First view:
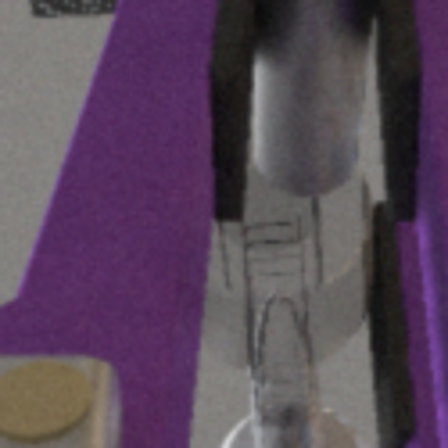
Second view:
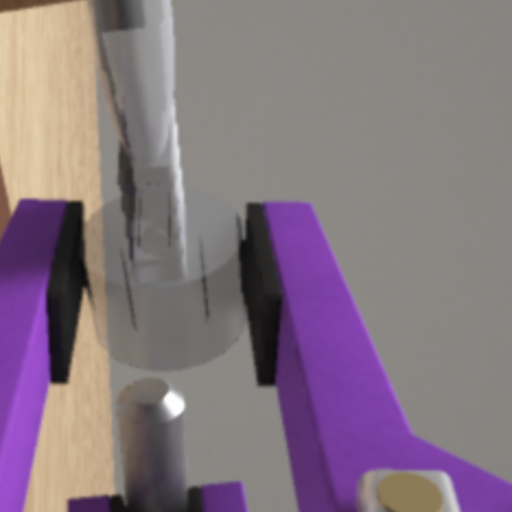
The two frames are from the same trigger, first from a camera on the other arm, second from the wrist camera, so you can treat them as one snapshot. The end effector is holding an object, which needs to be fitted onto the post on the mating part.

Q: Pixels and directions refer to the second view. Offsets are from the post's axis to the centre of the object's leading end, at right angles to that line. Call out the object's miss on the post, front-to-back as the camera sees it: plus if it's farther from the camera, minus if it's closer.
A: +1.6 mm

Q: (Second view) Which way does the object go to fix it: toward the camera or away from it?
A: Toward the camera, 1.6 mm.

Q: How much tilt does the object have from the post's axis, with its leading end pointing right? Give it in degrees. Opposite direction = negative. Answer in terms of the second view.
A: 3.5

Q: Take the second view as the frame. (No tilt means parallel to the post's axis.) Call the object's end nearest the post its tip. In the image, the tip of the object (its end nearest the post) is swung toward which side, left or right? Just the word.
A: right

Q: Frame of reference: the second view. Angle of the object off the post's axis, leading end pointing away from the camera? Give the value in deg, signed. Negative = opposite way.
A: 5.4

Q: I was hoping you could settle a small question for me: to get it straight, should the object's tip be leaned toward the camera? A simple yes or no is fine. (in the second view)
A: Yes

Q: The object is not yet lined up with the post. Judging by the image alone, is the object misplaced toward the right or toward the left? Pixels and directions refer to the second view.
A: Toward the right

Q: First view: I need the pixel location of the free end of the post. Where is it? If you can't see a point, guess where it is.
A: (305, 162)

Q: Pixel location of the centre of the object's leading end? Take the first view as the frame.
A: (267, 207)

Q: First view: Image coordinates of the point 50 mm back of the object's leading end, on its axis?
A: (289, 434)

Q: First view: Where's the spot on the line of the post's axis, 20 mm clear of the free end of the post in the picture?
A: (300, 260)

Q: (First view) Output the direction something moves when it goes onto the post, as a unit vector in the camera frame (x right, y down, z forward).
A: [0.03, -0.64, -0.77]

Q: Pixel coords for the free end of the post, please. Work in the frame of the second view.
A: (149, 390)

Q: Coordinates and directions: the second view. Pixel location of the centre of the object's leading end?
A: (170, 316)

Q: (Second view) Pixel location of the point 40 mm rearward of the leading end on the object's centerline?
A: (135, 47)

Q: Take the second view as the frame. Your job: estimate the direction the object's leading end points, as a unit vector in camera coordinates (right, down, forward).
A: [0.10, 0.80, 0.59]

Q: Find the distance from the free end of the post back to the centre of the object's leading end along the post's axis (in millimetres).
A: 11.7 mm

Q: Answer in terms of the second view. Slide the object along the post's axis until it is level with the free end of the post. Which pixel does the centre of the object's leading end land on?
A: (173, 381)

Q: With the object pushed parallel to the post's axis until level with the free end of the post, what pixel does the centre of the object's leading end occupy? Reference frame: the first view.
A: (268, 147)
